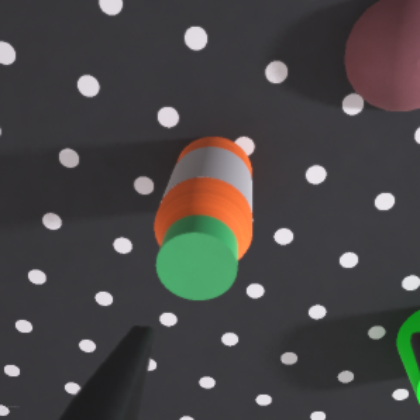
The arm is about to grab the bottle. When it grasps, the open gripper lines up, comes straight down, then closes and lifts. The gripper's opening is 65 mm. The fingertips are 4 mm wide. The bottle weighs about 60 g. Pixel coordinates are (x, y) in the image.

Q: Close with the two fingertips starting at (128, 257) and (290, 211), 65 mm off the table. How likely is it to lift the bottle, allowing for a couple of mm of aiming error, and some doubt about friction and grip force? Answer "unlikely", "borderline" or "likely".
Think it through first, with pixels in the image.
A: Way in: clear.
The fingers overlap it by 17 mm from their tips.
Width at the pads: 29 mm
Once gripped, the pads press on it about 30° from head-on.
Weight: about 60 g
Center of mass: (207, 206), 2 mm horizontally from the middle of where it's gripped
The pads can hold that.
Answer: likely
